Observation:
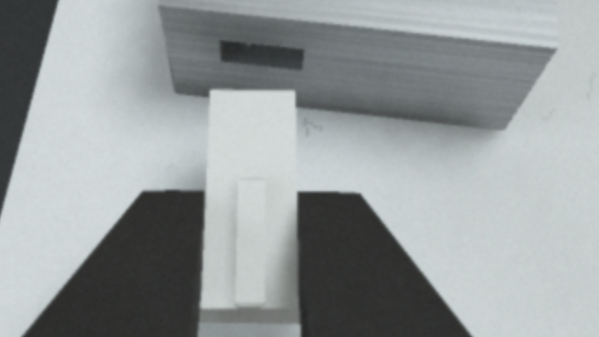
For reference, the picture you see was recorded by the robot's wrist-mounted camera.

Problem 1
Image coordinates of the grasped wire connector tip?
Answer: (252, 100)
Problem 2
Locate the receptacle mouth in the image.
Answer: (261, 55)
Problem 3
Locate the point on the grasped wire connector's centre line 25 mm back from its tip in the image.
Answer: (250, 285)
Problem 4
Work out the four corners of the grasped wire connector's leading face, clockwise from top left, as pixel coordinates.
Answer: (210, 88), (295, 89), (293, 111), (211, 110)
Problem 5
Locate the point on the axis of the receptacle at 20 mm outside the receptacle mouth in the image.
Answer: (243, 192)
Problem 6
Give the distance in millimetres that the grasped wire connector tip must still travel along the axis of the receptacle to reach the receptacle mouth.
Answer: 8 mm
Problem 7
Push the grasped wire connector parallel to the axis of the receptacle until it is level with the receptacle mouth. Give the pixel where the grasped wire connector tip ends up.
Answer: (259, 48)
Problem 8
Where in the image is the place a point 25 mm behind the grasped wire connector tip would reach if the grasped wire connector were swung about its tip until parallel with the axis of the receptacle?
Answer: (227, 287)
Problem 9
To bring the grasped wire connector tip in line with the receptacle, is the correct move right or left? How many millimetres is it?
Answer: 0 mm
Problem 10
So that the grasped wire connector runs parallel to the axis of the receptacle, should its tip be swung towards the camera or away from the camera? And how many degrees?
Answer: Towards, 4°
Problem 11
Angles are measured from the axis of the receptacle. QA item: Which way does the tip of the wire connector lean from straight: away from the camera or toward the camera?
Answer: The tip leans 4° away from the camera.
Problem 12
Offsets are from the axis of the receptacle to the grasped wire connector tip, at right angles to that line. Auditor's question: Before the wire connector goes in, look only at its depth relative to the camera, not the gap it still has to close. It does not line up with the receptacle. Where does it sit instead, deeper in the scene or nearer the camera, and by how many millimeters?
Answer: Nearer the camera, 2 mm
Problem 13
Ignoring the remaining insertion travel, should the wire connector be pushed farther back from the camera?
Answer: Yes.
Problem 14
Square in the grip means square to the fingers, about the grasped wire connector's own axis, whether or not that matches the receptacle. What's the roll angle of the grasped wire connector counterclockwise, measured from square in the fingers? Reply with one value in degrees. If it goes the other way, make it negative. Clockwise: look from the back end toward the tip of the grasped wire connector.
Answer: 0
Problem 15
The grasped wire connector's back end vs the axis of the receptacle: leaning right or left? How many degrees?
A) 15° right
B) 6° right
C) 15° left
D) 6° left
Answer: B
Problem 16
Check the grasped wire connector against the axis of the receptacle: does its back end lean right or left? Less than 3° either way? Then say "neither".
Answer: Right
